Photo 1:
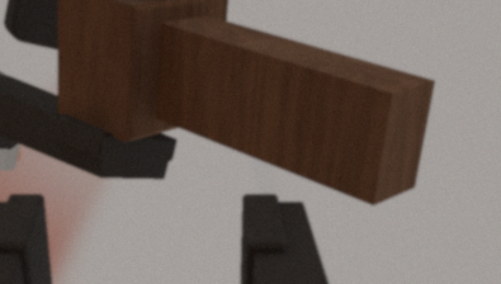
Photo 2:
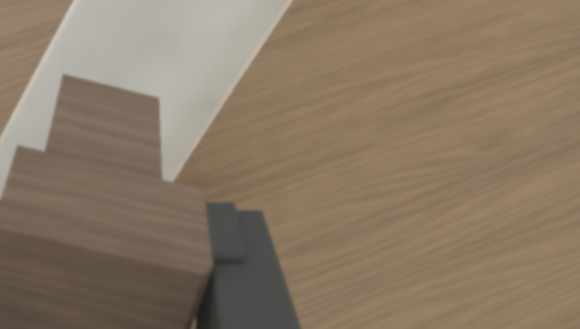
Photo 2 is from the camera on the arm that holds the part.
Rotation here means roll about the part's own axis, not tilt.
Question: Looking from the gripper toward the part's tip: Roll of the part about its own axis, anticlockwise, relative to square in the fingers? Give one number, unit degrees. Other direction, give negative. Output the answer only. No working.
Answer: -15
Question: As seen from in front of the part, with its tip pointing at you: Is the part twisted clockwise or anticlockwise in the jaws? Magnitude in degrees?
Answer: 15° anticlockwise
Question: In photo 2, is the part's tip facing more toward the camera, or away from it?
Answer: Away
